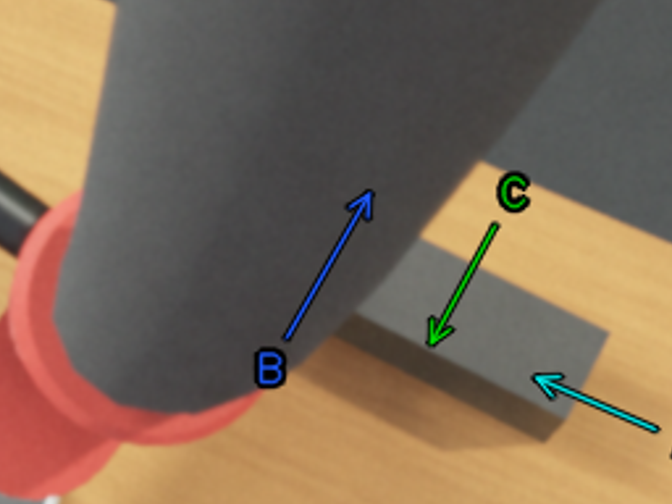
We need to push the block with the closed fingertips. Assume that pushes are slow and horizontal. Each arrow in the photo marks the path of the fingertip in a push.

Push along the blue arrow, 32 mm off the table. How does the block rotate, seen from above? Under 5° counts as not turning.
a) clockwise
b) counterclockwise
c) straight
a

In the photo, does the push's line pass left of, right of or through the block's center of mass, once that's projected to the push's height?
Left of it

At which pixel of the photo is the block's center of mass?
(449, 327)

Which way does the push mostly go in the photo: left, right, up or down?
up

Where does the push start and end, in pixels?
From (286, 338) to (369, 194)
